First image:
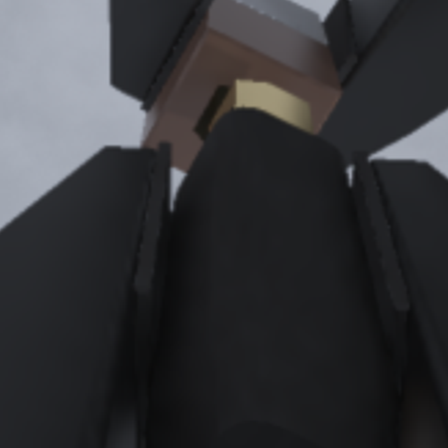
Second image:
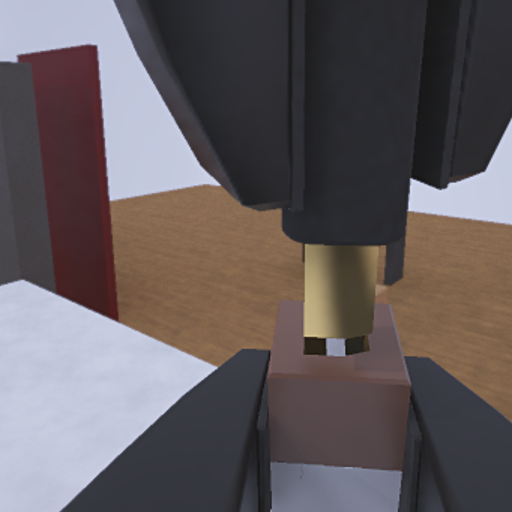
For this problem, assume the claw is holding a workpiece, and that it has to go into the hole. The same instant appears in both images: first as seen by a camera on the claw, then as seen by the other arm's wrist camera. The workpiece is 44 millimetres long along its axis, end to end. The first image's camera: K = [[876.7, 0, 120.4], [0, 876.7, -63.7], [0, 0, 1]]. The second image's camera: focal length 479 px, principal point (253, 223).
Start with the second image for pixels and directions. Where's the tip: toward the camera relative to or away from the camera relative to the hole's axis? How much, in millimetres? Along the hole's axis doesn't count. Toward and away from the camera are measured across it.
3 mm toward
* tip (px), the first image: (255, 118)
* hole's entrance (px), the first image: (238, 124)
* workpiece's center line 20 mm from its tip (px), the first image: (260, 239)
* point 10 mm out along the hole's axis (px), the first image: (239, 173)
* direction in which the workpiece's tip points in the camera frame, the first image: [0.13, -0.27, 0.95]
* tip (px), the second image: (337, 319)
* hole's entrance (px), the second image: (335, 334)
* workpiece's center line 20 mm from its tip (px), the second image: (343, 146)
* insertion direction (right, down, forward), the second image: [0.04, 0.93, 0.38]
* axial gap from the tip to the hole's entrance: 4 mm
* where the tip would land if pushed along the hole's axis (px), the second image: (336, 351)
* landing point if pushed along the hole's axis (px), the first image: (254, 98)
